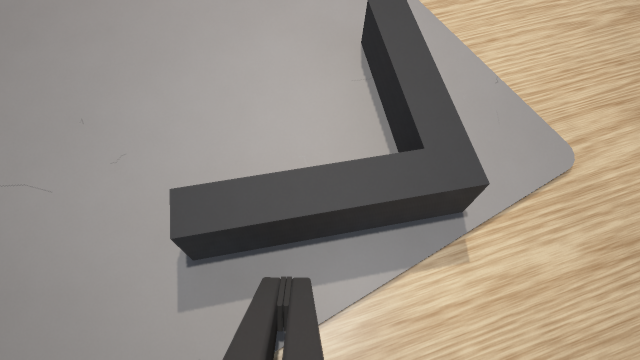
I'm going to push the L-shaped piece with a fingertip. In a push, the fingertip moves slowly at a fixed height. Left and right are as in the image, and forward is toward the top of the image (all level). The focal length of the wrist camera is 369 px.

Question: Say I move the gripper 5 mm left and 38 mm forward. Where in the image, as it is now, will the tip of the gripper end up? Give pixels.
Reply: (278, 201)

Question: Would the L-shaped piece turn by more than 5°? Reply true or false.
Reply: true
